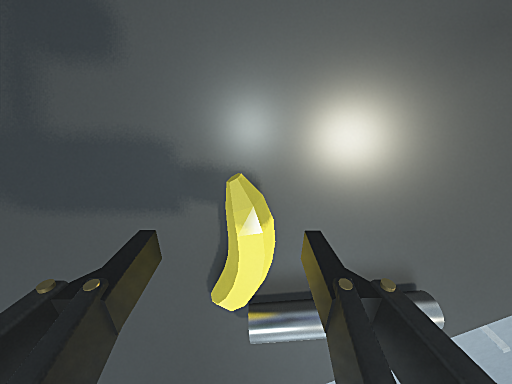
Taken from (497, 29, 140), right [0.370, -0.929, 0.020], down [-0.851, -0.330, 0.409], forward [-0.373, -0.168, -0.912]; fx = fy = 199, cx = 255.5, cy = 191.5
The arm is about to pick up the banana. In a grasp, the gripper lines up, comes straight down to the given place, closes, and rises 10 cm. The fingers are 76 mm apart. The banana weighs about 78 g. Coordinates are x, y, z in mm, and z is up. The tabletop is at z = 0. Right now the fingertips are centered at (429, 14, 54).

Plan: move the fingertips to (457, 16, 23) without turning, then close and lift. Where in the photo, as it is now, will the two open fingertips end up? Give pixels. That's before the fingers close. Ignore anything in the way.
(186, 177) and (308, 178)

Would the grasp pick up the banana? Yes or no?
No

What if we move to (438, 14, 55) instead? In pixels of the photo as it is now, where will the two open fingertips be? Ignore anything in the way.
(162, 232) and (310, 233)

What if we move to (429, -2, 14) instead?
(204, 215) and (308, 215)

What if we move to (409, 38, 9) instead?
(147, 216) and (248, 216)

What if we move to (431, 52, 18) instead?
(123, 190) and (239, 191)

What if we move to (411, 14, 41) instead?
(162, 253) and (284, 253)
